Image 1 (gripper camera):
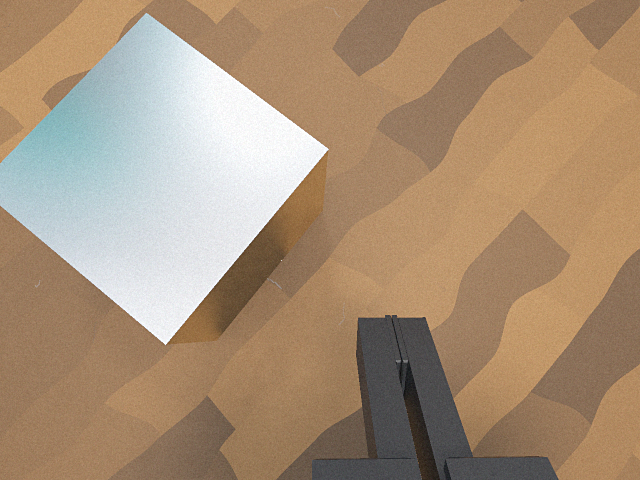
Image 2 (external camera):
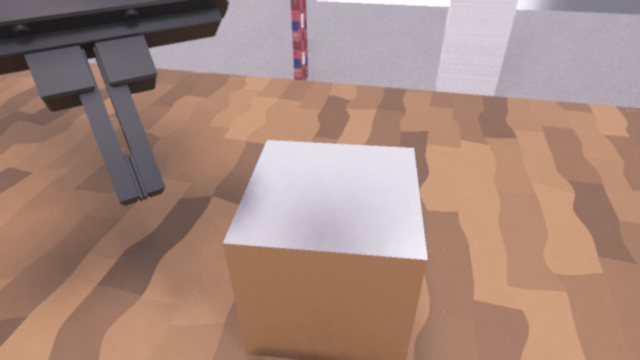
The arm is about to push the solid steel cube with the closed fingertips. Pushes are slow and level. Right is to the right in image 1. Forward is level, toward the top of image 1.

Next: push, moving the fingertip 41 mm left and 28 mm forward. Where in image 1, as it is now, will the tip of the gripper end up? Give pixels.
(226, 221)

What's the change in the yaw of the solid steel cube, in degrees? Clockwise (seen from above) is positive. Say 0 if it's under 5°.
0
